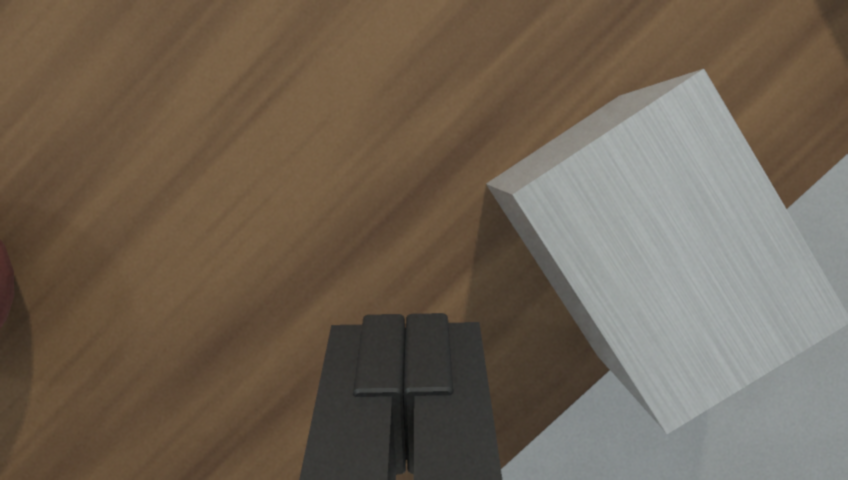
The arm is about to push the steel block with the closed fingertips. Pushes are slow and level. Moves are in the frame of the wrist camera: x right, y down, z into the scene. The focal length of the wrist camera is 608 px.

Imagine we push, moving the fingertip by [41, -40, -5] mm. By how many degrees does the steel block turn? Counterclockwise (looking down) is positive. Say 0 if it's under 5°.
-33

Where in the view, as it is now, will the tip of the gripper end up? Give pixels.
[608, 164]

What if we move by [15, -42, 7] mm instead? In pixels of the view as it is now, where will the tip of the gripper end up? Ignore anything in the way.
[475, 159]

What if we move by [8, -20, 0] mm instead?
[445, 260]

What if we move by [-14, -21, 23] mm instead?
[355, 254]
